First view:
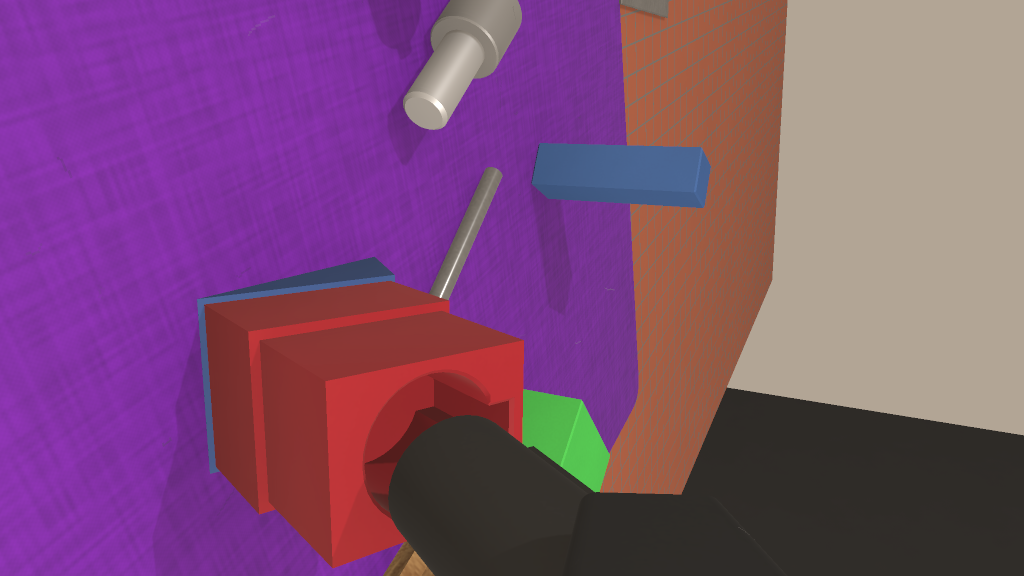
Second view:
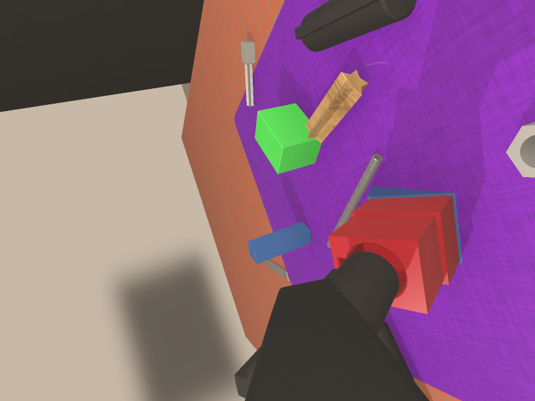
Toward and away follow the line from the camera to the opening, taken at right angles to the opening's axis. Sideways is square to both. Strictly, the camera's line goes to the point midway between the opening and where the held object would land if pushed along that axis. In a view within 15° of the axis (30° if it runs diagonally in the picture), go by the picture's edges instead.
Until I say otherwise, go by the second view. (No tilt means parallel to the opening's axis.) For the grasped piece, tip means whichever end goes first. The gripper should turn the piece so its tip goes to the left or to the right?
So the tip goes to the right.

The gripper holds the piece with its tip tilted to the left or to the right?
The tip is tilted to the left.

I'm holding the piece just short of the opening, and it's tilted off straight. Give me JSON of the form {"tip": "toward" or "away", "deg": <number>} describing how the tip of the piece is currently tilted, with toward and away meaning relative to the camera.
{"tip": "away", "deg": 6.7}

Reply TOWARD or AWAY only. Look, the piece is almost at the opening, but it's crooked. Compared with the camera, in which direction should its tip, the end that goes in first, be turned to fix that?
TOWARD

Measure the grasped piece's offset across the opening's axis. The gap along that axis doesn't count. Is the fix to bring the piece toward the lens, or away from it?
Away from the lens, 3.0 mm.

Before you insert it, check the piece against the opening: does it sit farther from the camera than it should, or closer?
Closer
